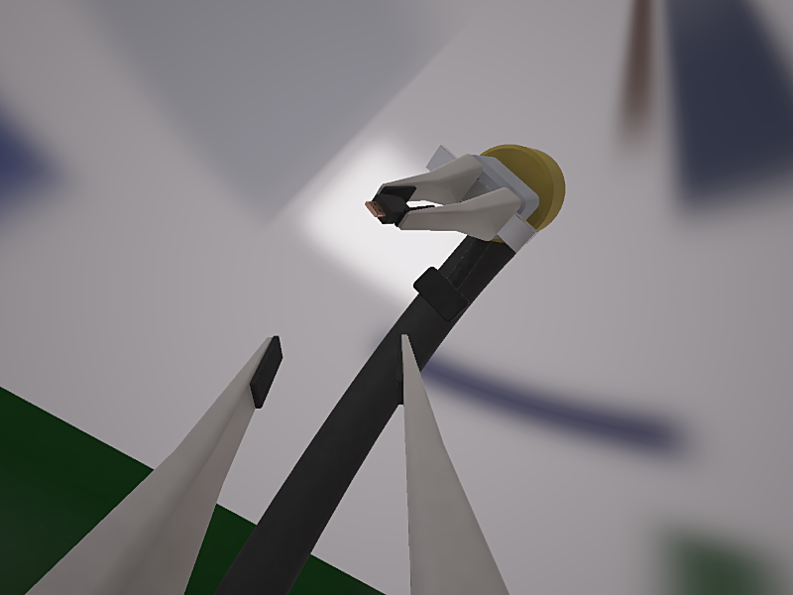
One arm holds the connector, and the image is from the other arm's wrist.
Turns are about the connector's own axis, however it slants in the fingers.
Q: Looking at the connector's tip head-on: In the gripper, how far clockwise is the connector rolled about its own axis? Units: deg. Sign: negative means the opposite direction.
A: 5
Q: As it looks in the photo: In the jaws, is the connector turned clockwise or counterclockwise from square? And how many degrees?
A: 5 deg clockwise
